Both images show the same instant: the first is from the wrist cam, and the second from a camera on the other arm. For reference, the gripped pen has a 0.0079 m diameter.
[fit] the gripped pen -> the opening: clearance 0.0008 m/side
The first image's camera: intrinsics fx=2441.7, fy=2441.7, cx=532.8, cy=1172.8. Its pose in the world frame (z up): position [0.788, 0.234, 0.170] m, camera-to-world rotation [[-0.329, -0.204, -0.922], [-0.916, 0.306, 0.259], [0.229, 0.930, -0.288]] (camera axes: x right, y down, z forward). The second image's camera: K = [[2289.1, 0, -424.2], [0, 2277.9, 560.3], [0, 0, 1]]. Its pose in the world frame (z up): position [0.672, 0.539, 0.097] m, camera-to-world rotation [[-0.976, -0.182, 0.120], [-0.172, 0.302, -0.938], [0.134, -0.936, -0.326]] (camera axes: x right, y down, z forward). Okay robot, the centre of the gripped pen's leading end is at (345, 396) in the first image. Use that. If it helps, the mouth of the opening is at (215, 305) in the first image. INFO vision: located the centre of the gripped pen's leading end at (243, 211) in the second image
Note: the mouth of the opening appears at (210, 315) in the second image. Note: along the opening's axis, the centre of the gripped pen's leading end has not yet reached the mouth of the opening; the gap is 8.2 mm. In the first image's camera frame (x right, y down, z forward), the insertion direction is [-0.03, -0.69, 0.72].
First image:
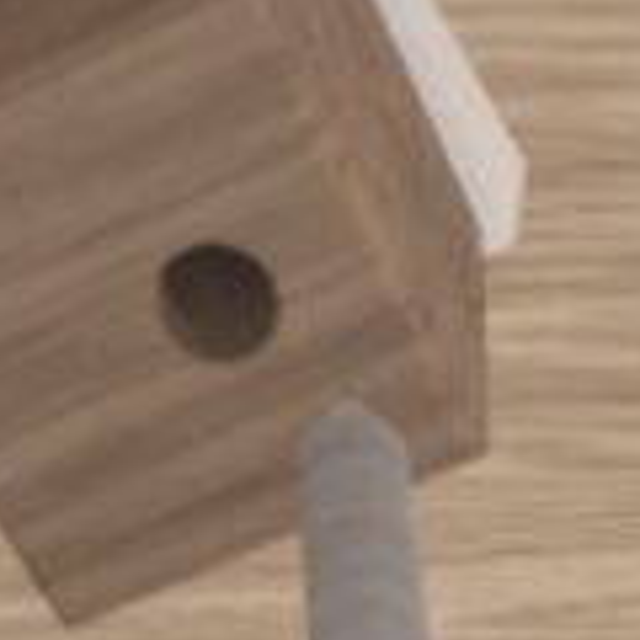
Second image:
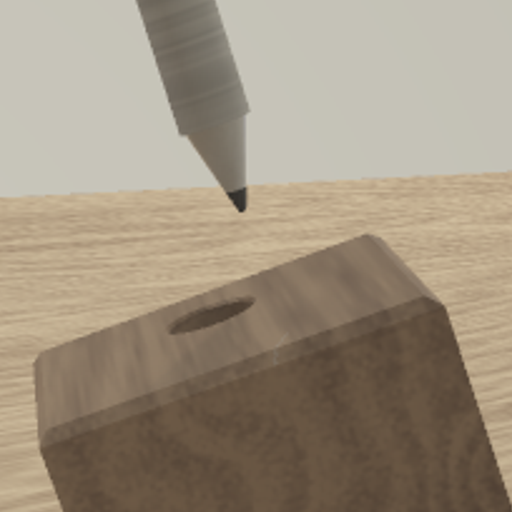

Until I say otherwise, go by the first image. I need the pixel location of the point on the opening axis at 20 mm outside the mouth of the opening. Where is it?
(196, 430)

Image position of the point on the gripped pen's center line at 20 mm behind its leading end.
(358, 530)

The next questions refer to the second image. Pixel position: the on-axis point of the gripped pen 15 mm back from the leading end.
(201, 82)

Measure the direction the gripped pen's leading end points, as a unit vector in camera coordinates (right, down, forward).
[0.35, 0.92, 0.16]

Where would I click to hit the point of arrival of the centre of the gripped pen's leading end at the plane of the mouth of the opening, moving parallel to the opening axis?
(266, 278)

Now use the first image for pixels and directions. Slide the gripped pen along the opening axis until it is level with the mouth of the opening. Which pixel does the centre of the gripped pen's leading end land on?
(348, 347)

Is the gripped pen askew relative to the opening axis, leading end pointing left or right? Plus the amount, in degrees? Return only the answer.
4 deg left

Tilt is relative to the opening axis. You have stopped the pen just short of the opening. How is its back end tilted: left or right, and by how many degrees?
Right, 4°

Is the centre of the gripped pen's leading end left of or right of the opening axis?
Right

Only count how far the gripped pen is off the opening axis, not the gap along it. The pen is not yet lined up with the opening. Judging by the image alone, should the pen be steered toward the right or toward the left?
Toward the left

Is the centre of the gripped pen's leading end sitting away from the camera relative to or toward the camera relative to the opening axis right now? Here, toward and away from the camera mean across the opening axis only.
Away

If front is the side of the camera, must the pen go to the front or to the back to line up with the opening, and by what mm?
To the front, 1.7 mm.

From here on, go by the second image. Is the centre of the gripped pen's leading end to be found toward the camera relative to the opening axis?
No
